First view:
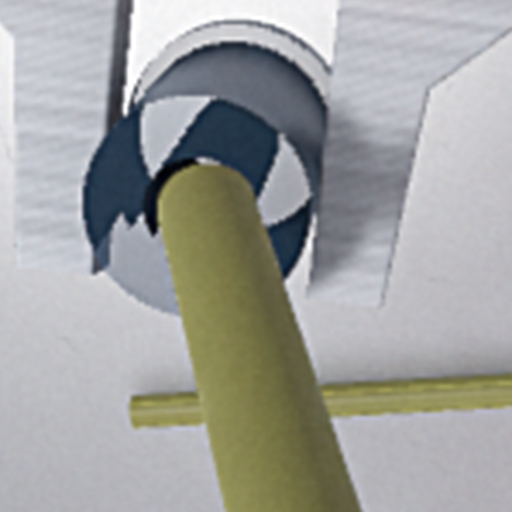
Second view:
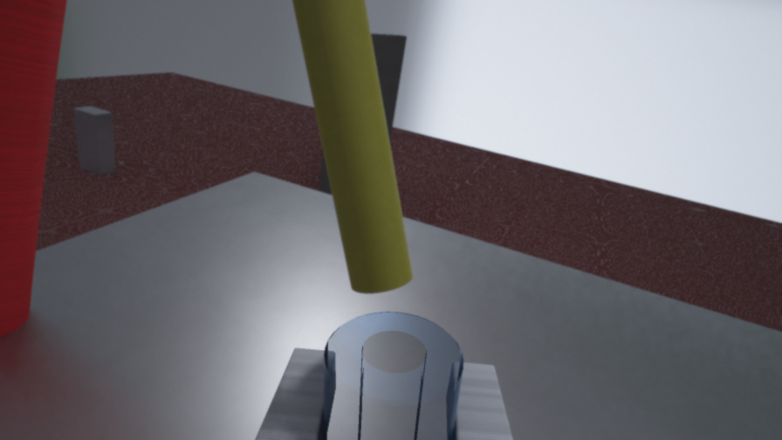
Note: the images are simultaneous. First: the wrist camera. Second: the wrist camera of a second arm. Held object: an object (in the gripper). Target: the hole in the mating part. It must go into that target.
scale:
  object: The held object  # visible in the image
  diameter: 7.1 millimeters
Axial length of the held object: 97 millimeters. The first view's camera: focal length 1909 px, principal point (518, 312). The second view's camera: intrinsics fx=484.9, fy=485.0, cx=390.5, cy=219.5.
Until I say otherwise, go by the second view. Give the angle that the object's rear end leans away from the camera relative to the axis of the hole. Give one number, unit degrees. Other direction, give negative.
11
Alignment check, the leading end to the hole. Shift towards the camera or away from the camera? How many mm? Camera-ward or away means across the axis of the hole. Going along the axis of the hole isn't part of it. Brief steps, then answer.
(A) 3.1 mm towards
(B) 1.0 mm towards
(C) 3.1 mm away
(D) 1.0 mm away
The second view: leading end at (381, 280), hole at (394, 350)
The first view: leading end at (207, 208), hole at (196, 209)
Let g be the gap along the axis, d the offset away from the second view's camera, and s the offset to the right in the second view
s ≈ -2.1 mm
In the second view it looks 7.5 mm out along the axis: 0.78 g + 0.63 d + 0.01 s = 7.5
In the first view it looks -0.4 mm out along the axis: 0.26 g + 0.88 d + 0.4 s = -0.4
Solving: g = 12.1 mm, d = -3.1 mm
Answer: C
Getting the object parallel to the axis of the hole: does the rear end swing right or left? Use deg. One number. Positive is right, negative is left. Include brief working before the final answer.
Leading end at (381, 280)
20 mm back along its center line: (348, 102)
If it were straight, that would be at (393, 103)
The difference has a component of 47.4 px left
At about 9.94 px/mm, that's 47.4 / 9.94 = 4.8 mm
Its rear end leans asin(4.8 / 20) = 14° that way, so its leading end points right
Answer: 14
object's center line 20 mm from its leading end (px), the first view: (243, 338)
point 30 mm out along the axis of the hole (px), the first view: (138, 315)
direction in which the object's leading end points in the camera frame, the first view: [-0.26, -0.46, 0.85]
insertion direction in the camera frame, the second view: [-0.06, 0.91, 0.41]
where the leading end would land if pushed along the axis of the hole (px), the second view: (376, 365)
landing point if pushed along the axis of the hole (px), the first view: (225, 174)
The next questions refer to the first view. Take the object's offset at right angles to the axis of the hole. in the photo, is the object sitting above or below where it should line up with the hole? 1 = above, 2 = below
1
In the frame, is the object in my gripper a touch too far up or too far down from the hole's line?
up
